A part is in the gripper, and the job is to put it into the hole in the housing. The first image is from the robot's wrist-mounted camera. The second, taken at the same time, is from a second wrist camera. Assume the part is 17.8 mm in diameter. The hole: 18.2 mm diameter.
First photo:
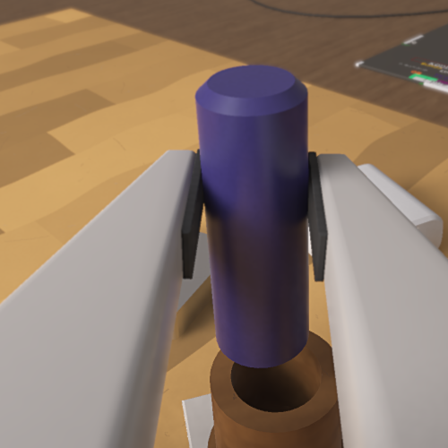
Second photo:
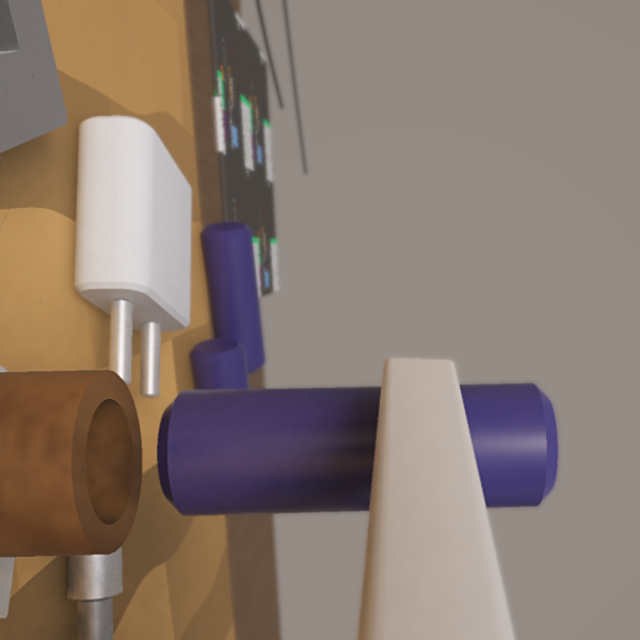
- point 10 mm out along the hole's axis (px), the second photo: (180, 459)
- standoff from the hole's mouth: 0.009 m
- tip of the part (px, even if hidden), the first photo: (262, 338)
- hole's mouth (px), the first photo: (276, 372)
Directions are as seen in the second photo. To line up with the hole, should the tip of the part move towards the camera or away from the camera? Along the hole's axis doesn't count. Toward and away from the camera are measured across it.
away
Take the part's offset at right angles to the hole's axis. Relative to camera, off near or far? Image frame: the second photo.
Near
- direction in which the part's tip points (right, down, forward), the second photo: [-1.00, 0.02, -0.02]
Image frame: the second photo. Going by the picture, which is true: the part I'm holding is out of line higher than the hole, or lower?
higher
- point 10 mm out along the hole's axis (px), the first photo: (274, 334)
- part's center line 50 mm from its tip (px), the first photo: (251, 101)
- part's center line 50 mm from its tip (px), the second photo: (522, 444)
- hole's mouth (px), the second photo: (111, 461)
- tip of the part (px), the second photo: (172, 453)
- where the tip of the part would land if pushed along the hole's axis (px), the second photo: (105, 455)
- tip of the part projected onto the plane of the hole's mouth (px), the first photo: (264, 374)
